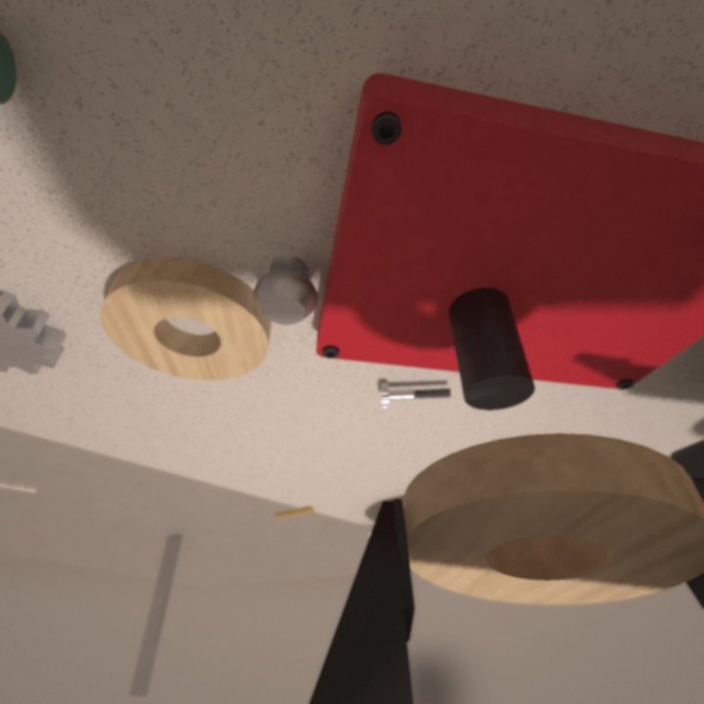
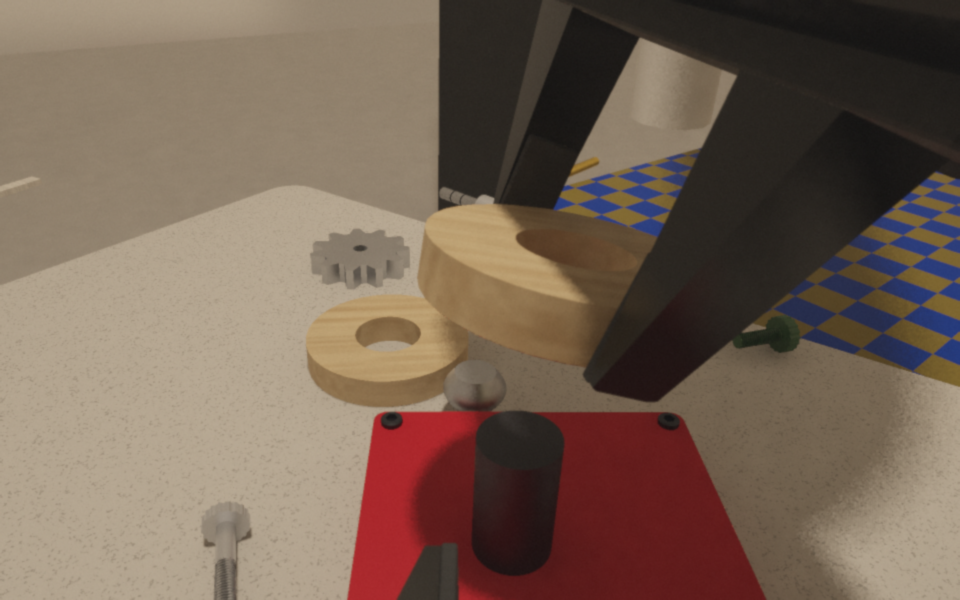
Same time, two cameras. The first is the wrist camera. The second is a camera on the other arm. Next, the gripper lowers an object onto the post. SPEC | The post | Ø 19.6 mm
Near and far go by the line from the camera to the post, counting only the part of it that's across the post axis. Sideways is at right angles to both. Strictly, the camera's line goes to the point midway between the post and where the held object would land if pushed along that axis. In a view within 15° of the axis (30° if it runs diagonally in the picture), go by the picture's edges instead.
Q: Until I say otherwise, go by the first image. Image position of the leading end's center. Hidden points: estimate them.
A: x=535, y=509
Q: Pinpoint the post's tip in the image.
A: x=498, y=394
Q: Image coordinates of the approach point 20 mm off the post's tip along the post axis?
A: x=515, y=461
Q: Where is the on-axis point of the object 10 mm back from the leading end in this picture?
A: x=545, y=555
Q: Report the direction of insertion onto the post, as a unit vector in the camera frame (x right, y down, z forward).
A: [0.00, -0.81, 0.59]
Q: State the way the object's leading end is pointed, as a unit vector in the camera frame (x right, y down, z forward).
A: [0.10, -0.70, 0.71]
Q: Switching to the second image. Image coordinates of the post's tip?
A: x=520, y=438
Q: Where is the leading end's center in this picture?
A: x=563, y=300
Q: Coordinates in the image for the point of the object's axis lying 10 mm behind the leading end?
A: x=574, y=252
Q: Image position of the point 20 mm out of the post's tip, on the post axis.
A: x=526, y=363
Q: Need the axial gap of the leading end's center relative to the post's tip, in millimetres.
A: 34 mm
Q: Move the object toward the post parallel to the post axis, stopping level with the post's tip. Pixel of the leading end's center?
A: x=549, y=431
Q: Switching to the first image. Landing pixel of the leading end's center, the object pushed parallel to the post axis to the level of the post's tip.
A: x=502, y=380
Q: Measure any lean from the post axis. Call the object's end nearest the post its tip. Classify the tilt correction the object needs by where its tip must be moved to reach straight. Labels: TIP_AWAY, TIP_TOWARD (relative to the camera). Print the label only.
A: TIP_TOWARD
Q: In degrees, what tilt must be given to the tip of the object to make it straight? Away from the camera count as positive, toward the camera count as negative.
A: -11°
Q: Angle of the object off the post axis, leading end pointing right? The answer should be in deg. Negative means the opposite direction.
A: 2
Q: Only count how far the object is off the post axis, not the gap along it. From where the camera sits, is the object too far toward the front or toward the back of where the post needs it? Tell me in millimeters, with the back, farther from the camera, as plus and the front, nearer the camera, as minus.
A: -7 mm
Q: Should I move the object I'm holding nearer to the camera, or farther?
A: I should move it farther.
